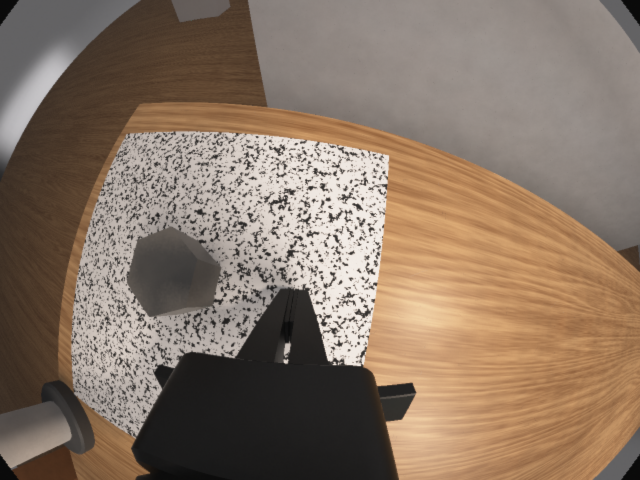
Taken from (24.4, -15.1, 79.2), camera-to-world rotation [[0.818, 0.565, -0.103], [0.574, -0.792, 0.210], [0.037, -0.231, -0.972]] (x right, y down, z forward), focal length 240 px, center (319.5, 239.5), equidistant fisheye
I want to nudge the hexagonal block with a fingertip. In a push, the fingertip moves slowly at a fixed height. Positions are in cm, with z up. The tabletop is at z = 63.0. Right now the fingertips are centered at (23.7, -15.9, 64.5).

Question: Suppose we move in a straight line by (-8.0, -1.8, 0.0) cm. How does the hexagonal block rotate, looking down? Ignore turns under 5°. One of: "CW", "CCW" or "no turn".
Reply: CCW

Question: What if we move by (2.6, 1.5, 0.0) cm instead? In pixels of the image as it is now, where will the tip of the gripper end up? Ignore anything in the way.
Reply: (344, 303)

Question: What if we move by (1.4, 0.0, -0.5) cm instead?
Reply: (313, 311)
